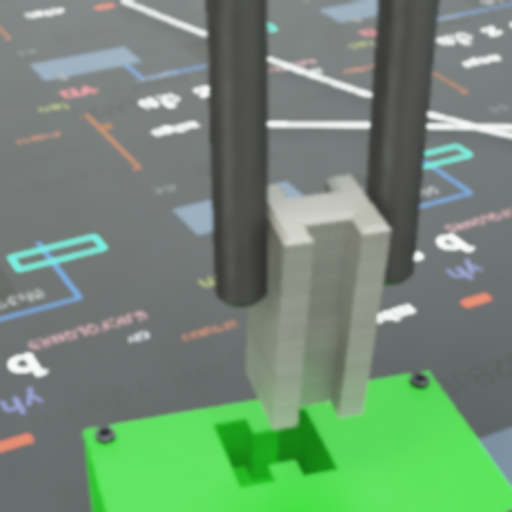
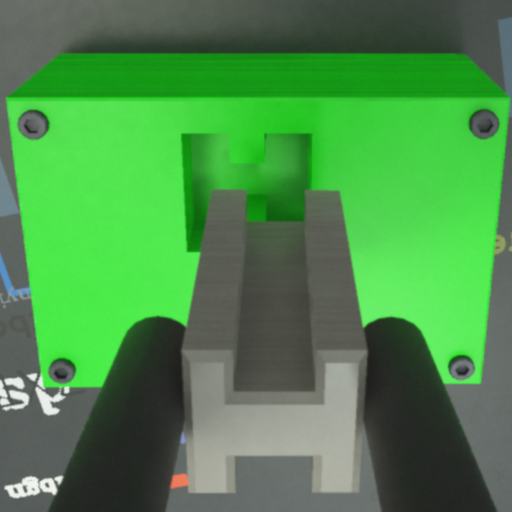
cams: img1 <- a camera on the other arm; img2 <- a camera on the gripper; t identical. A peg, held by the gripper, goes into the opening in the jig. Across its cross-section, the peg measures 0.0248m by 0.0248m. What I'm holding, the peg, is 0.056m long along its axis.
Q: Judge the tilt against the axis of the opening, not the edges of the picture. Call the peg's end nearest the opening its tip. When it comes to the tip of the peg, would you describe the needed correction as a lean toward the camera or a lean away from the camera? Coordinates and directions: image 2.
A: Away

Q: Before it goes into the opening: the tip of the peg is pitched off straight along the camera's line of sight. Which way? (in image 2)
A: Toward the lens

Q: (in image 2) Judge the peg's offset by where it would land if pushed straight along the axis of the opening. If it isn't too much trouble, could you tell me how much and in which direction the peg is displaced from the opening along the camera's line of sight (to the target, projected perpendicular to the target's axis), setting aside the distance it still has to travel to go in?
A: 2.9 mm away from the camera

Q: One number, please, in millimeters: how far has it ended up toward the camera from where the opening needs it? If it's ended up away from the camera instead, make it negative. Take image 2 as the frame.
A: -2.9 mm

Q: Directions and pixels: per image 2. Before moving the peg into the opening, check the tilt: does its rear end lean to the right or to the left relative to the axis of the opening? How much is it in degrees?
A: 0 degrees

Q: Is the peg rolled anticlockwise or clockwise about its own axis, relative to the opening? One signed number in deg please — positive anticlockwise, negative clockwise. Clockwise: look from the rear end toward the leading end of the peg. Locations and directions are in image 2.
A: -1
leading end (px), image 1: (302, 395)
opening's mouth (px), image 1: (274, 446)
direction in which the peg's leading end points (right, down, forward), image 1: [0.00, 0.68, 0.73]
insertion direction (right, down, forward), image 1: [0.01, 0.71, 0.70]
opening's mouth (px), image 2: (247, 194)
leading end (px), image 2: (275, 243)
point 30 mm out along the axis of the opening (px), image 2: (242, 253)
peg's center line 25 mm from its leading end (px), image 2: (275, 310)
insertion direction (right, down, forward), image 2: [-0.02, -0.36, 0.93]
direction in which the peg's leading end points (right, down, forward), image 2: [-0.02, -0.40, 0.92]
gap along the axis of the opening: 19.0 mm
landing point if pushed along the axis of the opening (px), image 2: (275, 207)
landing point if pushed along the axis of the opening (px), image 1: (298, 449)
